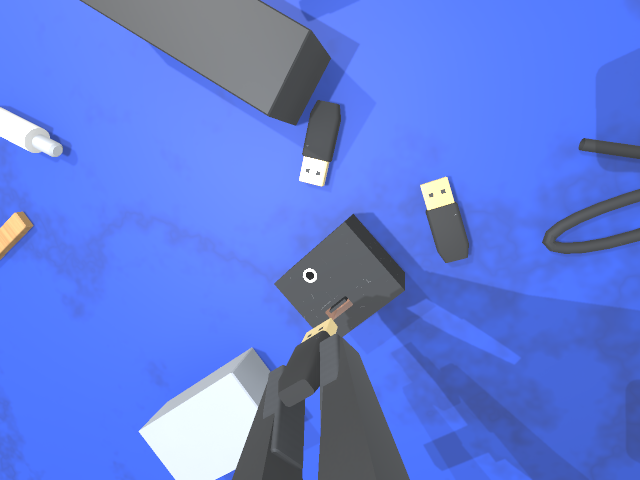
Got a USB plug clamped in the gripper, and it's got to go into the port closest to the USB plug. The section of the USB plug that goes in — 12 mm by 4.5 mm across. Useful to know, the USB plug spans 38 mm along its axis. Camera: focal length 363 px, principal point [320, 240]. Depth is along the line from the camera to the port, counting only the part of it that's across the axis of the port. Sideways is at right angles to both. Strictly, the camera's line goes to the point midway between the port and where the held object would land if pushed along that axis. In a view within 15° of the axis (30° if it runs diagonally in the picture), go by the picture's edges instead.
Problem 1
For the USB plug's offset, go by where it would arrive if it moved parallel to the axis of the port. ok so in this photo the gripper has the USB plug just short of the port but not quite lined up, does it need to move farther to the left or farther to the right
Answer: farther to the right

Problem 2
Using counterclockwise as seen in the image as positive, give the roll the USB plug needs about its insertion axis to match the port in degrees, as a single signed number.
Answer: 5.9

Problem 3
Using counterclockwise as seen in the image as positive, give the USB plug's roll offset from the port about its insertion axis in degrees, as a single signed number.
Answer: -5.9

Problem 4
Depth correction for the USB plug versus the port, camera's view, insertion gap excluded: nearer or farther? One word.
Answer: farther

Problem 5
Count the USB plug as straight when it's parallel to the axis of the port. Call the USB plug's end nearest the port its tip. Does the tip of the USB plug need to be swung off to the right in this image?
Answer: Yes.

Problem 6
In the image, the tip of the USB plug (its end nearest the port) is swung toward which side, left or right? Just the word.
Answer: left
